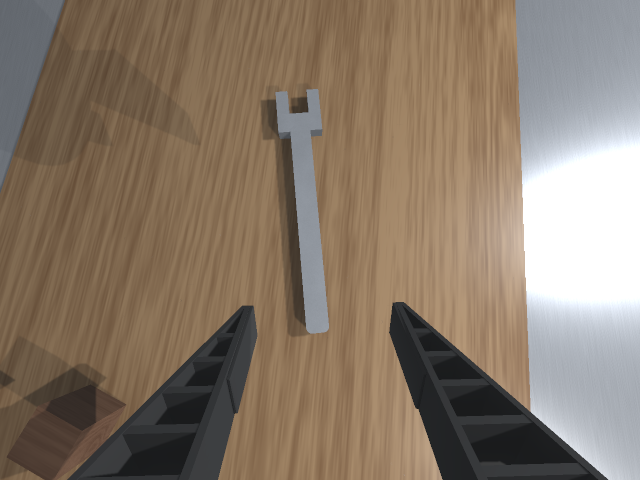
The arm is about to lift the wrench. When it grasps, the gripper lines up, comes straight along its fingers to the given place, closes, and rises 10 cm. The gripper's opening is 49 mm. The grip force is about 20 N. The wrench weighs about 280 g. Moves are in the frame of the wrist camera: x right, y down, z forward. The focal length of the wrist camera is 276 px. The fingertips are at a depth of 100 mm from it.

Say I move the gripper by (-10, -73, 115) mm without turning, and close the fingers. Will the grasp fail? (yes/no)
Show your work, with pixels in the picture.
Open fingertips: (277, 183) and (340, 182)
Their height above the table: 12 mm
Way in: clear.
The fingers overlap it by 2 mm from their tips.
Width at the pads: 16 mm
Once gripped, the pads press on it about 5° from head-on.
Weight: about 280 g
Center of mass: (305, 192)
The pads can hold that.
Answer: no

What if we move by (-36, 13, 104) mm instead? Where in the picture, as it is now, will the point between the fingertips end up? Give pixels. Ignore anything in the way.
(273, 296)

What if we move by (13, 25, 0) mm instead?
(358, 387)

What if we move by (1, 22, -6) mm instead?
(327, 388)

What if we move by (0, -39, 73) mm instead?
(322, 223)
